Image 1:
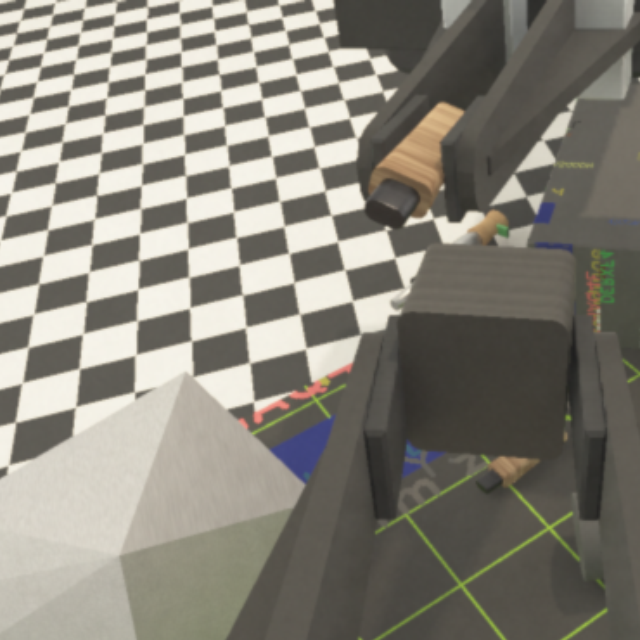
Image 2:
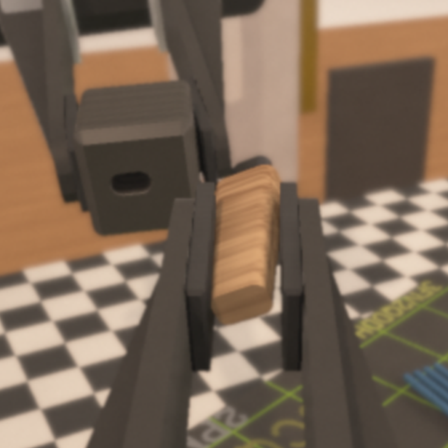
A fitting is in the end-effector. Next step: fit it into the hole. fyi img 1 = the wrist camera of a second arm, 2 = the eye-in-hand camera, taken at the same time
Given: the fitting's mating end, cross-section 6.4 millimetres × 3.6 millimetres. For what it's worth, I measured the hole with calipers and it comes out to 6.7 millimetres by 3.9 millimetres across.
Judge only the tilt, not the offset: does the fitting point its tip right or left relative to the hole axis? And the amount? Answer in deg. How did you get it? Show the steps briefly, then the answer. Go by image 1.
Tip at (384, 214)
30 mm back along its center line: (446, 130)
If it were straight, that would be at (424, 136)
The difference has a component of 18.5 px right
At about 6.06 px/mm, that's 18.5 / 6.06 = 3.1 mm
Its tail end leans asin(3.1 / 30) = 6° that way, so its tip points left
Answer: left, 6°
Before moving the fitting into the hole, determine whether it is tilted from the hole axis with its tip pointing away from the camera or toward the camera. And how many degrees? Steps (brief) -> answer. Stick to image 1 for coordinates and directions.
Tip at (384, 214)
30 mm back along its center line: (446, 130)
If it were straight, that would be at (424, 136)
The difference has a component of 14.2 px toward the camera
At about 5.67 px/mm, that's 14.2 / 5.67 = 2.5 mm
Its tail end leans asin(2.5 / 30) = 5° that way, so its tip points away from the camera
Answer: away, 5°
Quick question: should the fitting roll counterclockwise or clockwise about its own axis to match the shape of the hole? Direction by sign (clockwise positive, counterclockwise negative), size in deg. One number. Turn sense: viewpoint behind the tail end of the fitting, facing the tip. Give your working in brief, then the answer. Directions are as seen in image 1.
Across its tip, its midline runs from (363, 205) to (404, 223)
Matched to the hole, that would run from (363, 212) to (405, 217)
So it's rolled about 19° counterclockwise
Answer: 19
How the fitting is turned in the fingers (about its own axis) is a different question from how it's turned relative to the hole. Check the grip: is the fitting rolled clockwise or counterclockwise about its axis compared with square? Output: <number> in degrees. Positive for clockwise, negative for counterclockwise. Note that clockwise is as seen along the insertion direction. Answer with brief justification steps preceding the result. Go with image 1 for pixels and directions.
Across its tip, its midline runs from (363, 205) to (404, 223)
Square in the fingers, that would run from (363, 213) to (405, 216)
So it's rolled about 22° counterclockwise
Answer: -22
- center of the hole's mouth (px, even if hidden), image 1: (513, 305)
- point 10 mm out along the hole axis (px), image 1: (521, 268)
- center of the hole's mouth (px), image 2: (131, 183)
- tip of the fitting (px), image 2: (252, 168)
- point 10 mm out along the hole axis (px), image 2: (129, 216)
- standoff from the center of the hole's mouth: 11.1 mm
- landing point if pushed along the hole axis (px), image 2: (246, 134)
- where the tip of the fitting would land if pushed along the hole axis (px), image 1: (364, 251)
